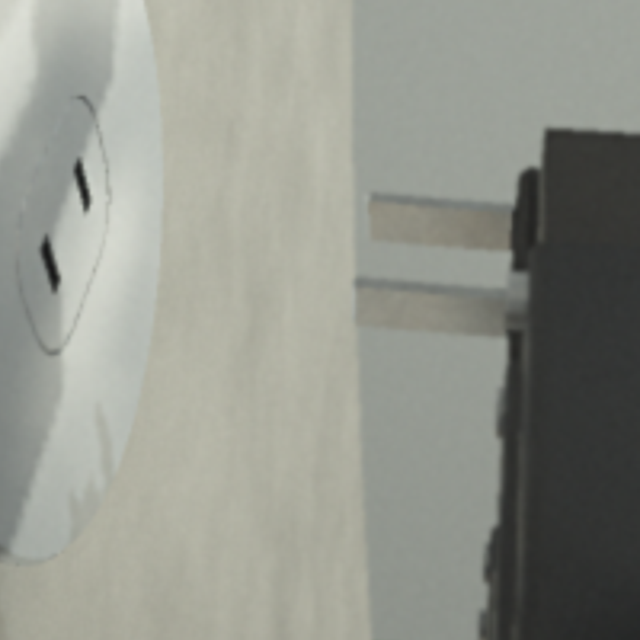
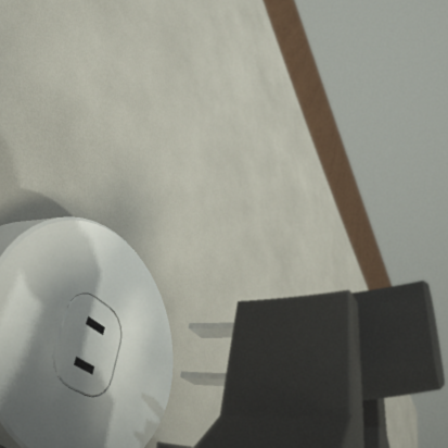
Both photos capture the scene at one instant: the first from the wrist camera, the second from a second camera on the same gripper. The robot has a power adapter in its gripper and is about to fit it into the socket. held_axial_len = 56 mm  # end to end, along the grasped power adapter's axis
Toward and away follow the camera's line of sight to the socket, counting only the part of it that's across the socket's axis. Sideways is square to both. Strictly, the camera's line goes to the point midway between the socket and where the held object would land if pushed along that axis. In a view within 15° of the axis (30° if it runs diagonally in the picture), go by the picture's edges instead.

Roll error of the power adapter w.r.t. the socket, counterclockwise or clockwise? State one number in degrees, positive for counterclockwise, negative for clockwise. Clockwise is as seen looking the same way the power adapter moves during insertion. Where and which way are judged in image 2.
0
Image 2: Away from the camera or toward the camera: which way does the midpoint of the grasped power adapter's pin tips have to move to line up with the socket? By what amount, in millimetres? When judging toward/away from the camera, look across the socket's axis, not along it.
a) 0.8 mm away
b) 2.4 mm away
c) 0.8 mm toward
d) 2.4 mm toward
c
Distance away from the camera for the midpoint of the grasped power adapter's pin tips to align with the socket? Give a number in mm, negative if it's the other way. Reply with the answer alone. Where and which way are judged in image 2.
-0.8
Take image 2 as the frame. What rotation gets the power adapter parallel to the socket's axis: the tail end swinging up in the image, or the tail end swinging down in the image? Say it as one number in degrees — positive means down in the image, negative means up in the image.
-1
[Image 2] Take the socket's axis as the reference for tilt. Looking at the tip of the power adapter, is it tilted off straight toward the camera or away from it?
Toward
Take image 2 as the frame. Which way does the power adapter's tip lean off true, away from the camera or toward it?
Toward
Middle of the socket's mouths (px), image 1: (67, 224)
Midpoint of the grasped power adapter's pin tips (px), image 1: (359, 257)
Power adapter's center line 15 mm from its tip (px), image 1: (498, 269)
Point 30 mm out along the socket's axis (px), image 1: (329, 248)
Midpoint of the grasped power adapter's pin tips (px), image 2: (190, 353)
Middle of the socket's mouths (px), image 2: (89, 345)
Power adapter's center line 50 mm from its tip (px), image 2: (407, 339)
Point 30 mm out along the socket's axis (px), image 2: (177, 351)
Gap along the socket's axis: 33.3 mm
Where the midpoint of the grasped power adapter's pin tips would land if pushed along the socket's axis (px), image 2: (91, 347)
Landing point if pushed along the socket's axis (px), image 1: (68, 230)
